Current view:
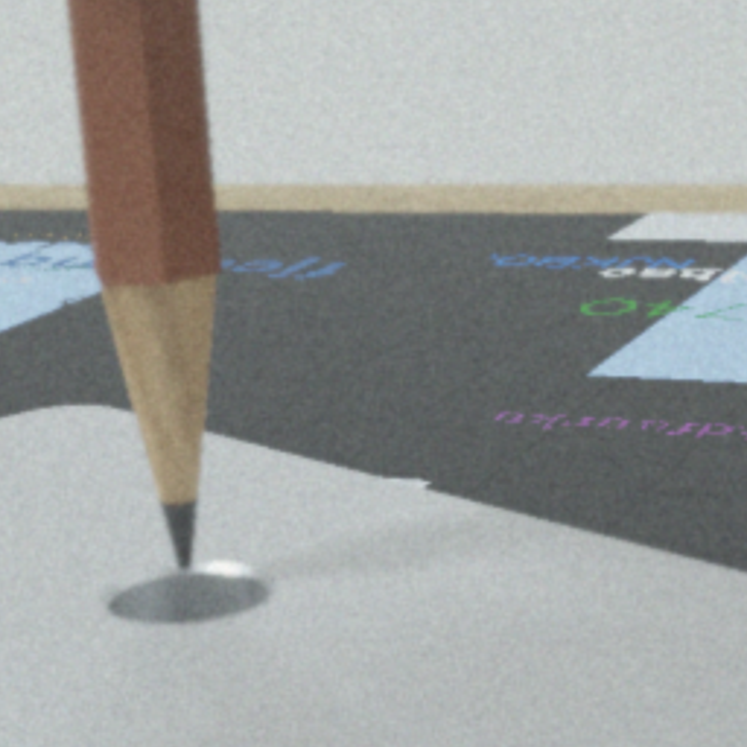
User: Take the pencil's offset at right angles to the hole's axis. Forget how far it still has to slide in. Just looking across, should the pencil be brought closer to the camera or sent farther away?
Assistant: closer
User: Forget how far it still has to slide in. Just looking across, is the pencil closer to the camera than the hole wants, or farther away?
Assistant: farther away
